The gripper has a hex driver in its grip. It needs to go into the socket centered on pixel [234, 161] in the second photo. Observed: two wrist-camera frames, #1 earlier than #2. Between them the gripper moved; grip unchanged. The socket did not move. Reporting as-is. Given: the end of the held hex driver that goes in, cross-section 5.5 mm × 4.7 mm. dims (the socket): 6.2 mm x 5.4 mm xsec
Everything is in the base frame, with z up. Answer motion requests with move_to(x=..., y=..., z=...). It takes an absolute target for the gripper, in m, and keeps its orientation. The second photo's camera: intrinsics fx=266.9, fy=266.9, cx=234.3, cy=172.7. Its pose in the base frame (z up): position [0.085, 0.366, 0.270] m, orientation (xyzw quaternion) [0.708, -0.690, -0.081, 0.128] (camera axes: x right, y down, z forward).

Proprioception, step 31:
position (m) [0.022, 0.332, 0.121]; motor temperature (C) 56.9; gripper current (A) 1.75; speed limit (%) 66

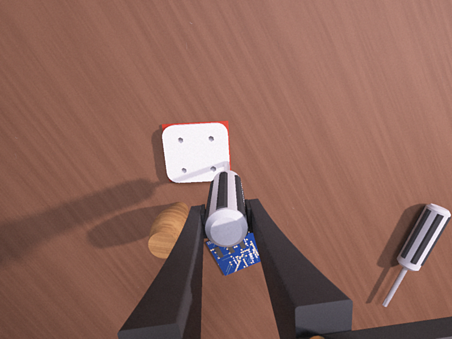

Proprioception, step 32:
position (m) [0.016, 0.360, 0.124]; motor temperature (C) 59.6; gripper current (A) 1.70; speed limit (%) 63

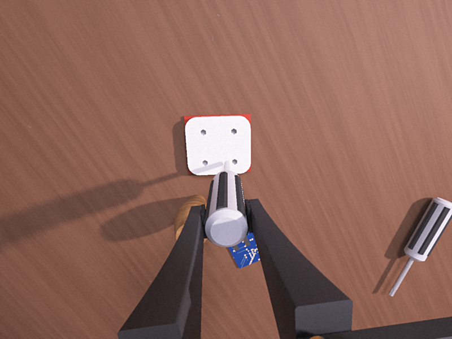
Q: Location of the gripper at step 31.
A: [0.022, 0.332, 0.121]
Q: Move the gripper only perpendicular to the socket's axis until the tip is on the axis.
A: move_to(x=0.016, y=0.352, z=0.124)
